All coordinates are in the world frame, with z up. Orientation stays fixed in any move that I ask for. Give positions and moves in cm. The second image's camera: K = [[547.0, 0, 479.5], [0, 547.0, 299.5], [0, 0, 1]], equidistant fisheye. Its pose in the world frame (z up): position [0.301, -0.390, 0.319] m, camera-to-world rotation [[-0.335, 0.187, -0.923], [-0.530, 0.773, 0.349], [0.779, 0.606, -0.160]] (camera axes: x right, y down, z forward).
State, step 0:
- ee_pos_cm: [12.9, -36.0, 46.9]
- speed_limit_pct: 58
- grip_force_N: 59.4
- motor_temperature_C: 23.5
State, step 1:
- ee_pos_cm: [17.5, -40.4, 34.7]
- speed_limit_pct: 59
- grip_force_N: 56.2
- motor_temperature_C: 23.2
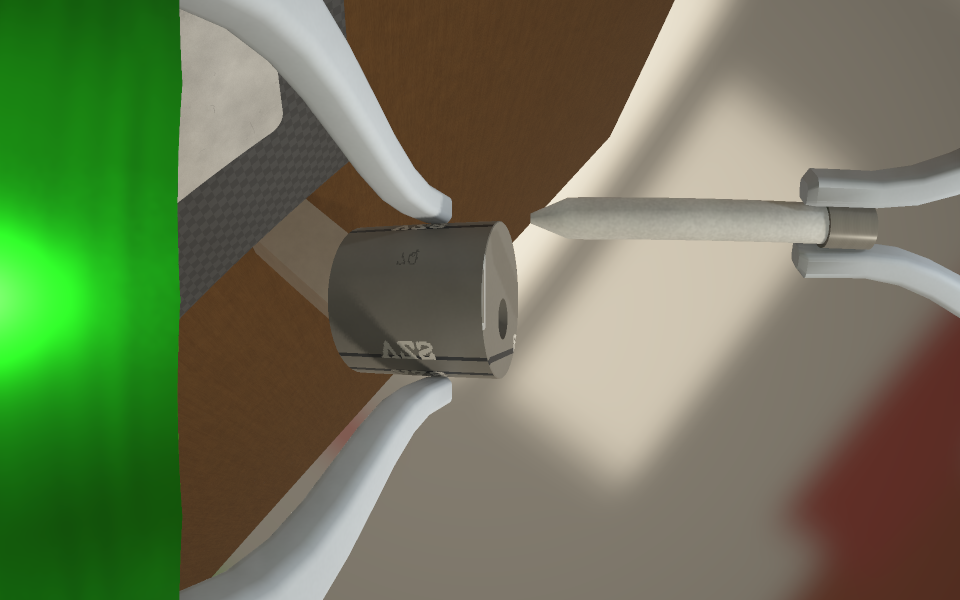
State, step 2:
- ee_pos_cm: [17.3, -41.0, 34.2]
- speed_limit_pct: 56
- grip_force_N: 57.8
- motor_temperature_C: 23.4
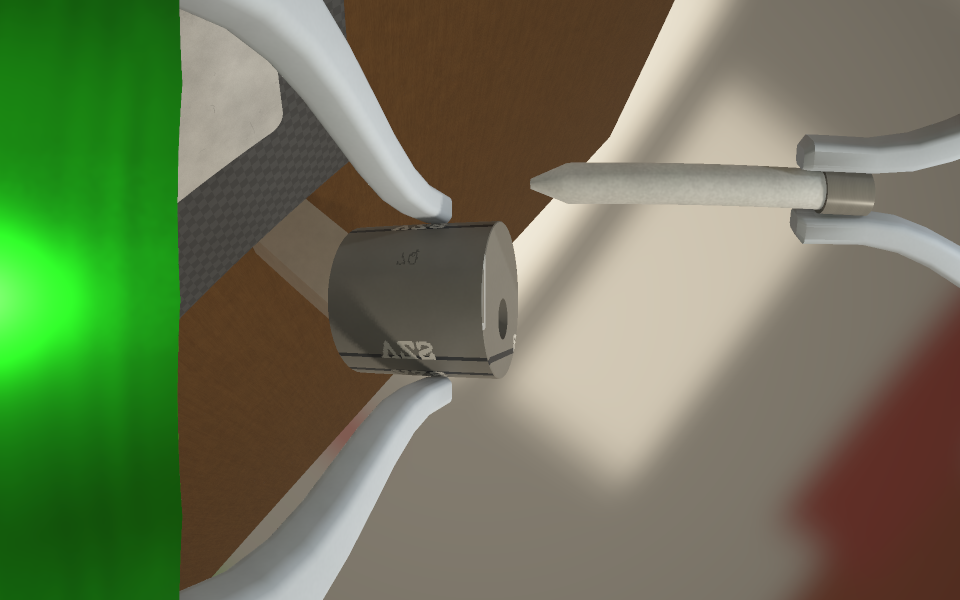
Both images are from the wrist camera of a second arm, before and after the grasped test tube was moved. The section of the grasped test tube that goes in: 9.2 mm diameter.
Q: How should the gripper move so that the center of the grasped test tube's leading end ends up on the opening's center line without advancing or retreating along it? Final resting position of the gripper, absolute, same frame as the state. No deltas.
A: [16.2, -38.3, 36.1]
